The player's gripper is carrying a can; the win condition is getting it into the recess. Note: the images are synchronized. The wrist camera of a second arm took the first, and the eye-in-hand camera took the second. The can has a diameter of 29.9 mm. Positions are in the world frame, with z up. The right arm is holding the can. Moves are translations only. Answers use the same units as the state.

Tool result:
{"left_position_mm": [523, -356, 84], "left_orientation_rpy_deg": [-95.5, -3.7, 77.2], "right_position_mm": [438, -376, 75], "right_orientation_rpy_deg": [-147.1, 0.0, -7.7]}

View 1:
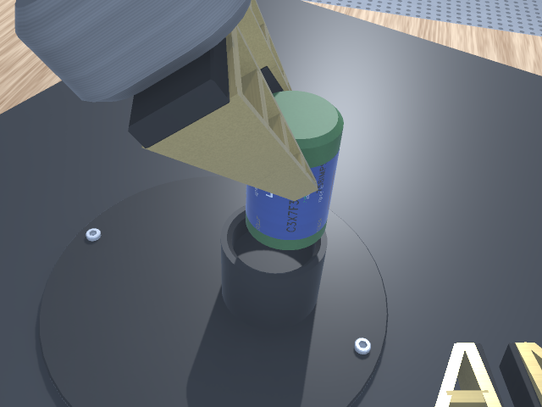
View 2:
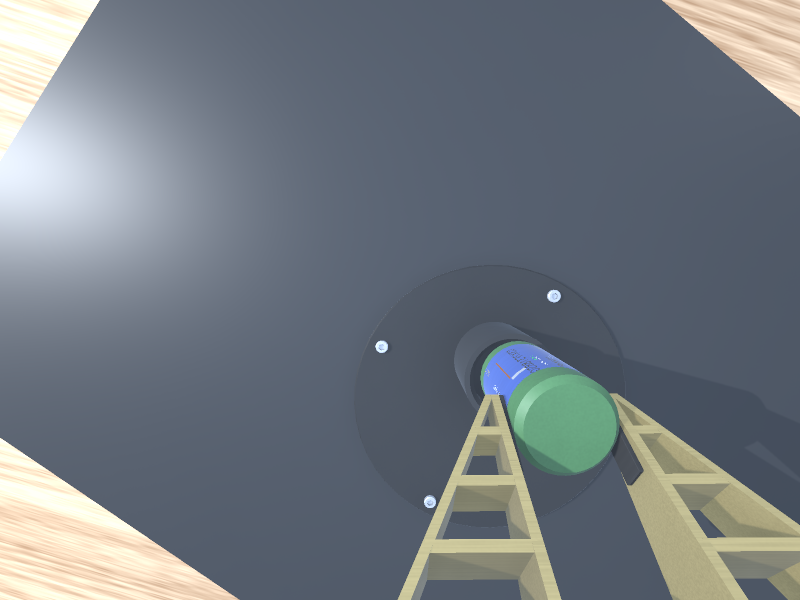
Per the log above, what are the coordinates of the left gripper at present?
[523, -356, 84]
